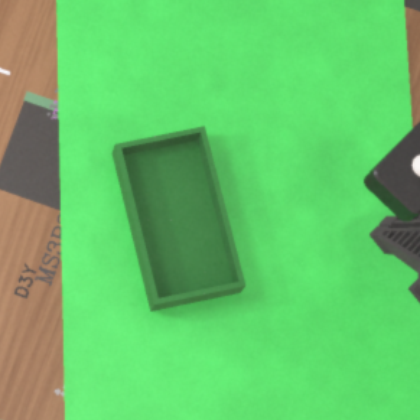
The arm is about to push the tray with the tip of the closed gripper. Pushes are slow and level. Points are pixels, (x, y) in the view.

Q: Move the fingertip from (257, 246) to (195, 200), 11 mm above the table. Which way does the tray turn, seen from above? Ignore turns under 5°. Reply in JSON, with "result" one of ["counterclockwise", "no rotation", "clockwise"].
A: {"result": "counterclockwise"}
